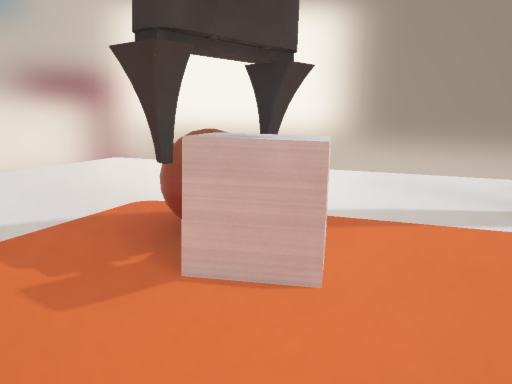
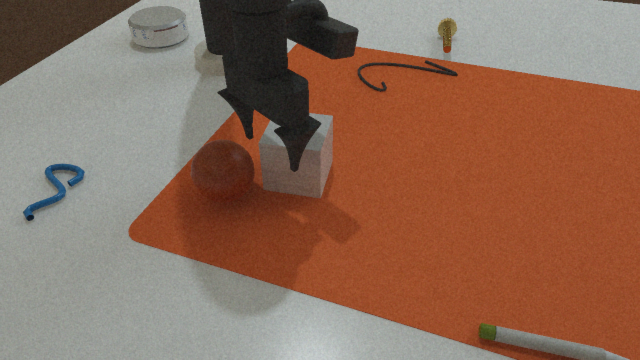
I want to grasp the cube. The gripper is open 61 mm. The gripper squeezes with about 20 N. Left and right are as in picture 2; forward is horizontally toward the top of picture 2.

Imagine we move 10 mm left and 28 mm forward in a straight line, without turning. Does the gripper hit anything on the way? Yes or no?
Yes
